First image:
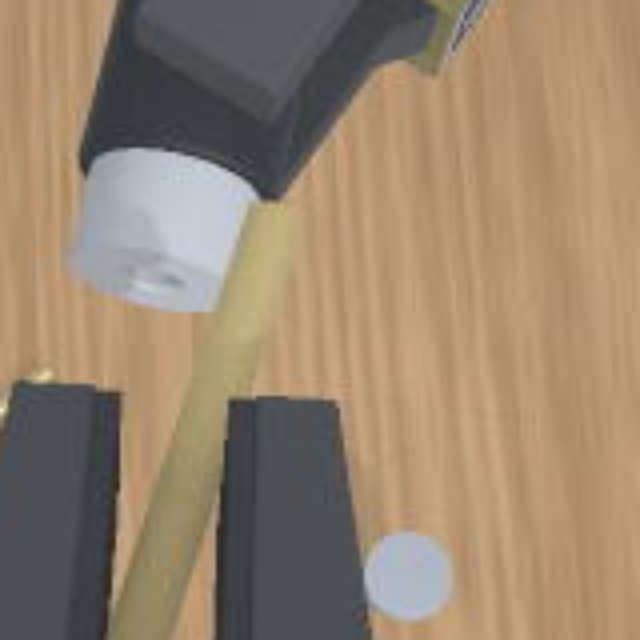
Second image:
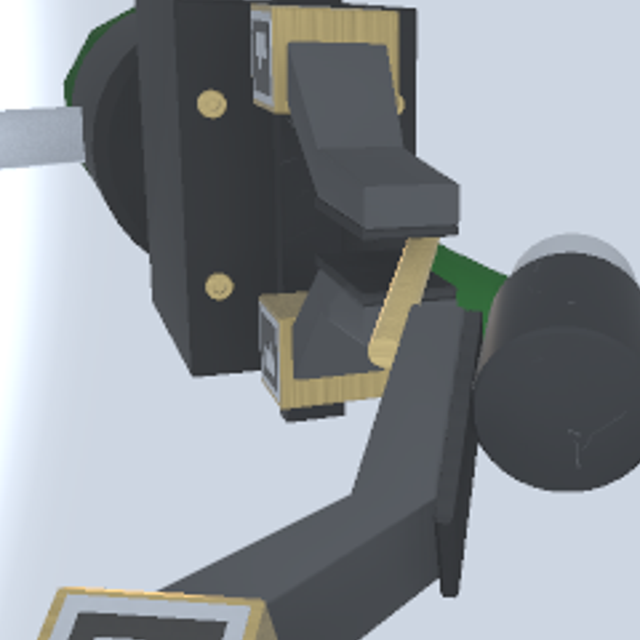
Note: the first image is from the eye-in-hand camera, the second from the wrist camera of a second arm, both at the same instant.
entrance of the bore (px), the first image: (153, 280)
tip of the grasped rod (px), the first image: (276, 214)
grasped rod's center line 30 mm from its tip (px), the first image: (156, 581)
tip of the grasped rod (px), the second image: (385, 352)
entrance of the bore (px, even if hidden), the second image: (572, 294)
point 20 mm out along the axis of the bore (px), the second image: (576, 236)
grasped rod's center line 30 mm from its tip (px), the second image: (421, 247)
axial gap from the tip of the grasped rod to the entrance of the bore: 0.4 mm
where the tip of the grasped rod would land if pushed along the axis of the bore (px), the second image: (384, 354)
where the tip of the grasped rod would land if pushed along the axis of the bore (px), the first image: (277, 210)
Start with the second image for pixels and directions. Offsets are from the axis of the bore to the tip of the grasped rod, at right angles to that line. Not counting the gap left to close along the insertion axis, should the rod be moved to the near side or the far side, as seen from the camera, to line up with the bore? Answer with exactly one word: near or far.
near
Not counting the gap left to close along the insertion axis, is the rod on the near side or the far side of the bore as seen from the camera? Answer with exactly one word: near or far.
far
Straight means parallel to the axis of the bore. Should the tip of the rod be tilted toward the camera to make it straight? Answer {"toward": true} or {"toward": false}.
{"toward": true}
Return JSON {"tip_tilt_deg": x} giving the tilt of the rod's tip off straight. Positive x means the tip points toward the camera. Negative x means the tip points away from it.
{"tip_tilt_deg": -5}
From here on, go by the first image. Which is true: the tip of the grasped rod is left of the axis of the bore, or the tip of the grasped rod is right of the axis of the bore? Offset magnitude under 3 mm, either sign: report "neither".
right
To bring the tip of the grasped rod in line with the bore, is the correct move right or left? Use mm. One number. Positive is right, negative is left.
-8.9
